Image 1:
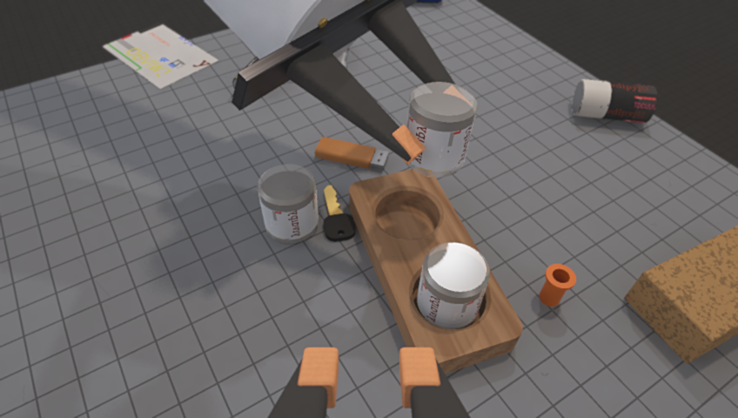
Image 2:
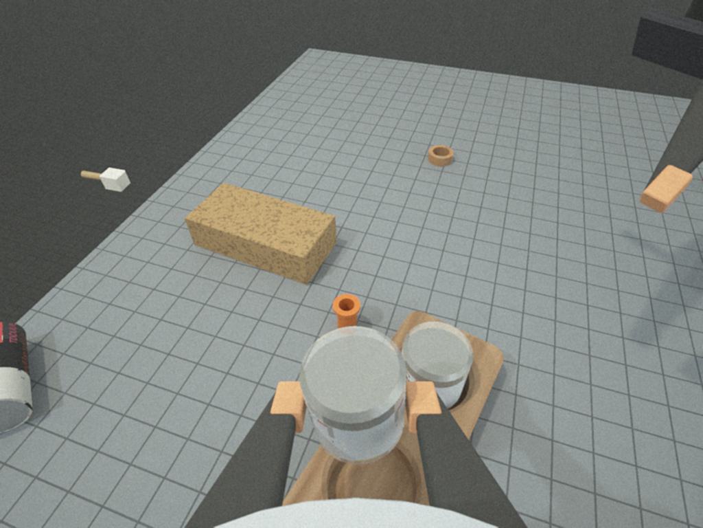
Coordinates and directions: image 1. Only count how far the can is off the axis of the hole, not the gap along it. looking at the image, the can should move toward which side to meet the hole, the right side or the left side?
the left side

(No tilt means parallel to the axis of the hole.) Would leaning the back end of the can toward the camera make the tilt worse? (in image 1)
No

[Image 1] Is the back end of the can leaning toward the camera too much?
No

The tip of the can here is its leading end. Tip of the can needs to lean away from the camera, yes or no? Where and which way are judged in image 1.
Yes
